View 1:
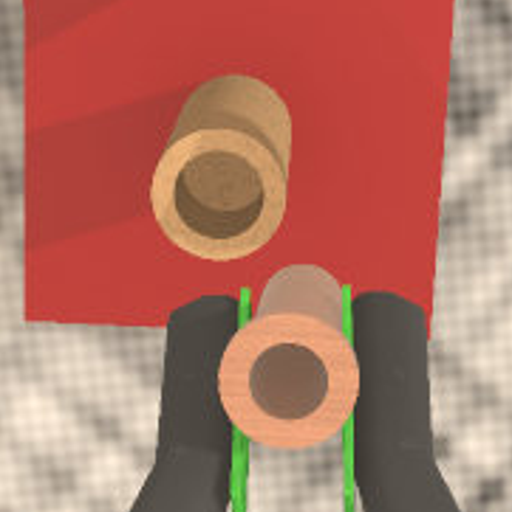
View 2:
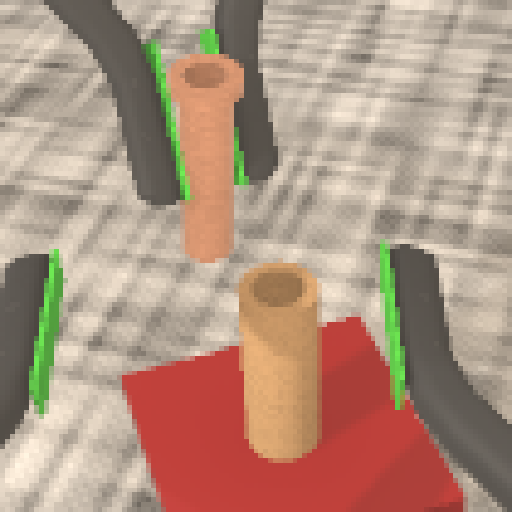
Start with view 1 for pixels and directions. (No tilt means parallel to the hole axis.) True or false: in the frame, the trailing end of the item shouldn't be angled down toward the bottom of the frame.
False
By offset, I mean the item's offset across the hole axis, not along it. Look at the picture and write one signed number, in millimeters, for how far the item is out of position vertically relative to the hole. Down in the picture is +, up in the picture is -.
+10 mm
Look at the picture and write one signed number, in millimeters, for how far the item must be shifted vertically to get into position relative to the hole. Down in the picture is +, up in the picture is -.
-10 mm
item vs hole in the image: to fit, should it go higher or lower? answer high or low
high
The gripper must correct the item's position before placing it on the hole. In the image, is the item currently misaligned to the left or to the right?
To the right
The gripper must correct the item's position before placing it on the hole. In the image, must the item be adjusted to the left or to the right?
To the left
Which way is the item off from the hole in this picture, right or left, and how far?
Right, 8 mm
